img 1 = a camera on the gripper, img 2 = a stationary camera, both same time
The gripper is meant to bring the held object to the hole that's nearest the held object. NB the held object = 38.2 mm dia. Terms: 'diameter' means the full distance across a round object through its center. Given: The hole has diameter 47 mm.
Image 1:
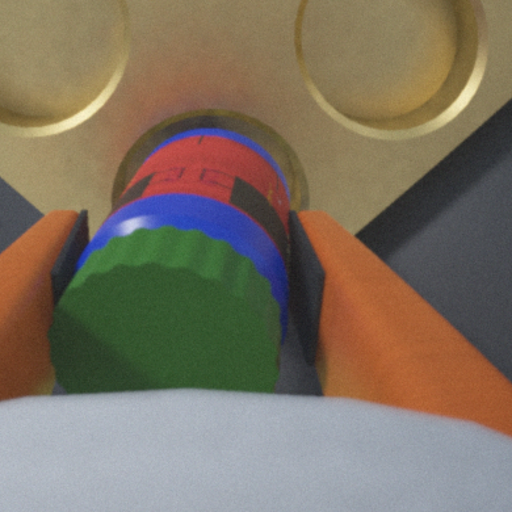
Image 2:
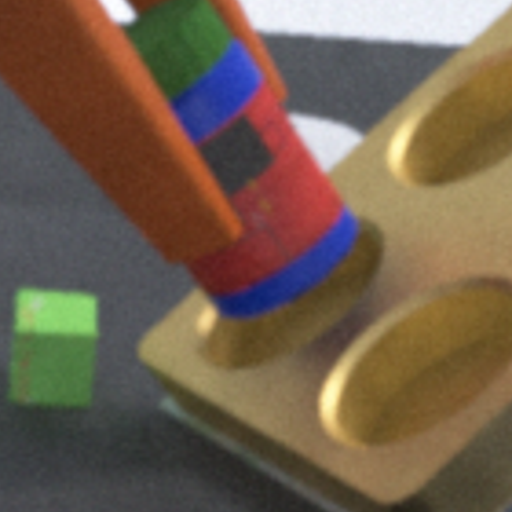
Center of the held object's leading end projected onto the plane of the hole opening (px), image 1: [211, 194]
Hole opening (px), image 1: [210, 207]
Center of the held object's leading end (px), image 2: [290, 273]
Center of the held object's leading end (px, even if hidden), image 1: [212, 201]
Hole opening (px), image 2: [288, 291]
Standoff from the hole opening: 4.5 mm

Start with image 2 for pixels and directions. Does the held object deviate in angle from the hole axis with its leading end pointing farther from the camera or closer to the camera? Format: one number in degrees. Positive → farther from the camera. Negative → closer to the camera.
-9

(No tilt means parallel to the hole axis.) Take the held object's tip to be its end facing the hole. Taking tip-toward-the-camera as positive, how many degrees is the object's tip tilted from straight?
9 degrees
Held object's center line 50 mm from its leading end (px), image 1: [177, 311]
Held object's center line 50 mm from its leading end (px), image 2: [172, 95]

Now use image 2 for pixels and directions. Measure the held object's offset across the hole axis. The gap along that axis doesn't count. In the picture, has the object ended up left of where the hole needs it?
No

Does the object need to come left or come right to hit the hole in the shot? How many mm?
Left, 2.7 mm
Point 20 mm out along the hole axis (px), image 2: [242, 228]
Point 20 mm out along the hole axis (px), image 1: [214, 238]

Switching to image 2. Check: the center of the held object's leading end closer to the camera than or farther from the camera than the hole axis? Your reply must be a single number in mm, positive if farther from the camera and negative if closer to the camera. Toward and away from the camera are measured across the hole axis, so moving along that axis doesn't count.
-1.8

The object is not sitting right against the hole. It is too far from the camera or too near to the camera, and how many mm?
Too near to the camera, by 1.8 mm.
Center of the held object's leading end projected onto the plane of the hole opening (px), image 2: [300, 287]

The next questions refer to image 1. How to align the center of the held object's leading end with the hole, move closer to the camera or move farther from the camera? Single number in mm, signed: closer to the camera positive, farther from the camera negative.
-3.2

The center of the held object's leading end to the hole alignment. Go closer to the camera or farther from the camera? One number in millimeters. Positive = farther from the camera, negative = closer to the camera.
+3.2
